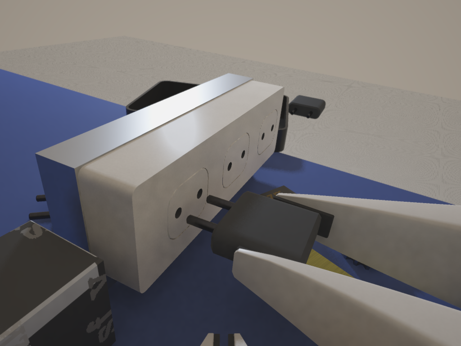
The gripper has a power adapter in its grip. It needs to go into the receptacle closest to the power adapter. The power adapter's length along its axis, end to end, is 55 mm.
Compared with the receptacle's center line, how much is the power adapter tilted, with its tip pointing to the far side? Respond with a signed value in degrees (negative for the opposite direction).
-1

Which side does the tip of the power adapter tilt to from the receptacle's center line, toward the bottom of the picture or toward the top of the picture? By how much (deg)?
Down, 1 degree
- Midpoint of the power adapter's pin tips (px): (198, 208)
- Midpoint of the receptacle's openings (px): (189, 202)
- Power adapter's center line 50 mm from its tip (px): (299, 243)
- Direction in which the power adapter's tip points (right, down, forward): [-0.90, -0.27, 0.33]
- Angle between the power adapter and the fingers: 2 degrees
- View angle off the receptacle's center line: 64 degrees
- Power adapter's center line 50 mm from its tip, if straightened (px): (298, 245)
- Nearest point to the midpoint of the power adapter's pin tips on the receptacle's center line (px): (198, 206)
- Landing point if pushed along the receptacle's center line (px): (189, 204)
